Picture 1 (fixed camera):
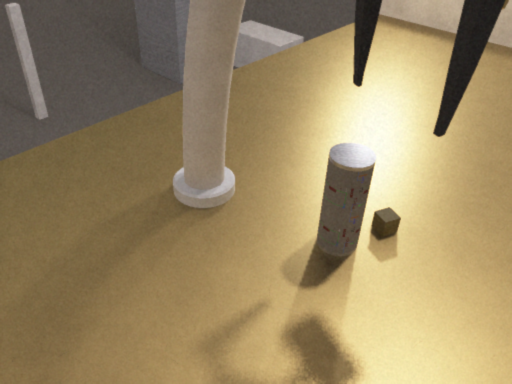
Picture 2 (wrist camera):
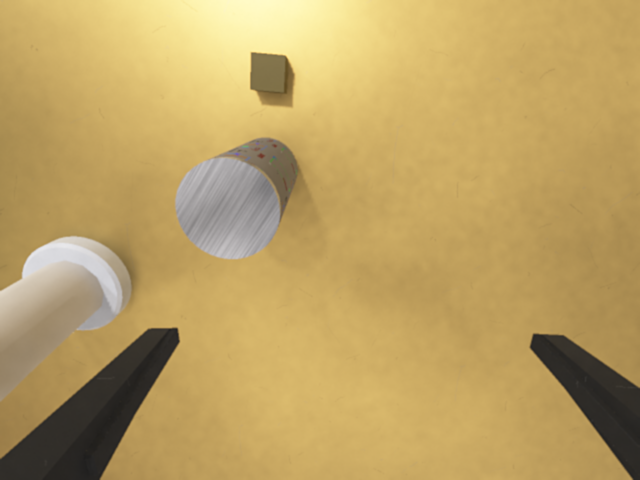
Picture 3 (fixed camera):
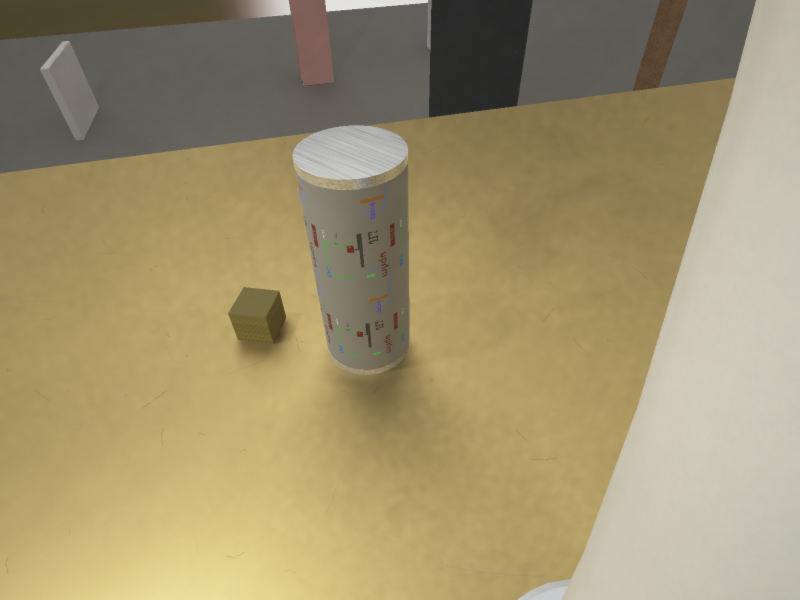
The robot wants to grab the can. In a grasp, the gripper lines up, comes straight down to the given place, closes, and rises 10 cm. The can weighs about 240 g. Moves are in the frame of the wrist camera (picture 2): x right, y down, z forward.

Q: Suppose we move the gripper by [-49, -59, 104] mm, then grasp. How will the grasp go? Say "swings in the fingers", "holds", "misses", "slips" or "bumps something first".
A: holds
